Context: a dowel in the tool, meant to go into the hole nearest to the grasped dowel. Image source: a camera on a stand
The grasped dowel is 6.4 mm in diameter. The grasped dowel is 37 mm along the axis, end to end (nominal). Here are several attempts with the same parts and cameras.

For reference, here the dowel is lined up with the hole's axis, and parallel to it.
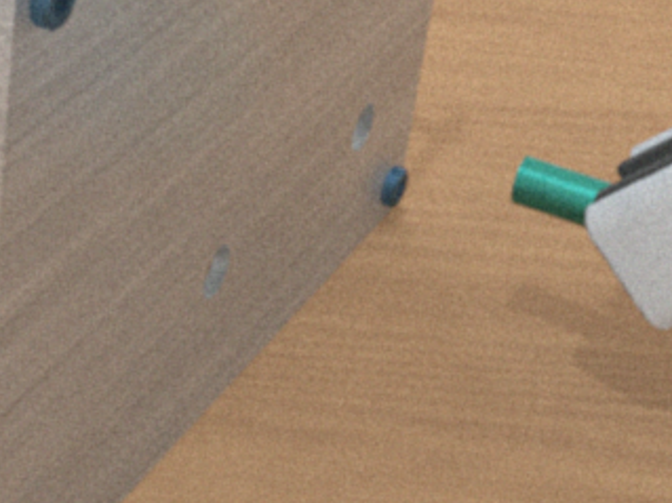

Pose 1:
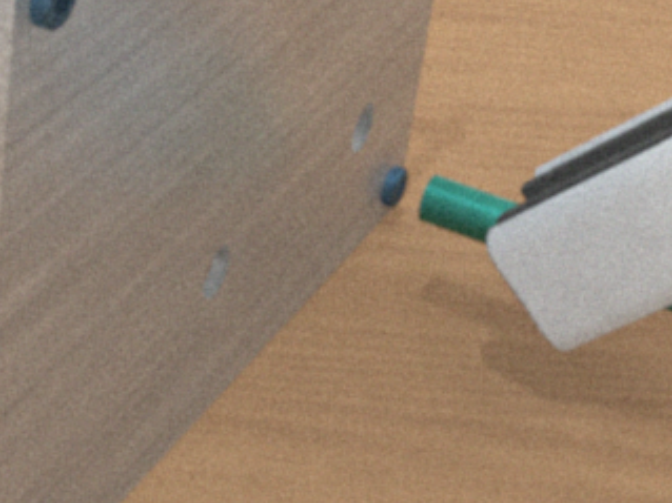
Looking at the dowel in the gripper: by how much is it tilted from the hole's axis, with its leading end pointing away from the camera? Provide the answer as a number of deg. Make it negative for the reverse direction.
2
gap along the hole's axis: 11.5 mm

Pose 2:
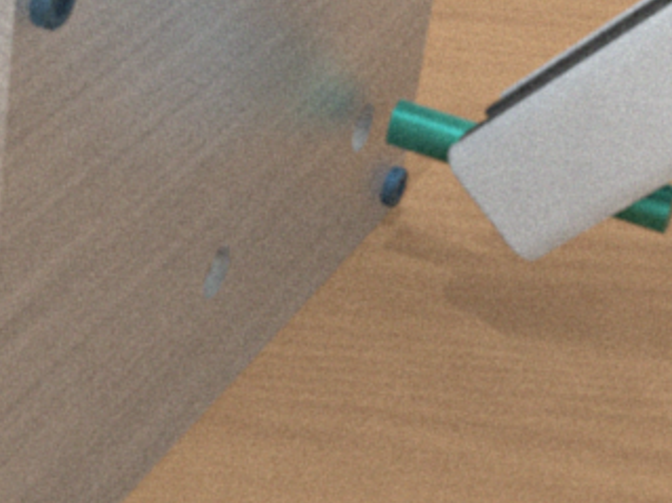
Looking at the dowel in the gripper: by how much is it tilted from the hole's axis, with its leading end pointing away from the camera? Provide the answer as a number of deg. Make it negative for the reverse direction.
-3
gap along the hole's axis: 3.0 mm
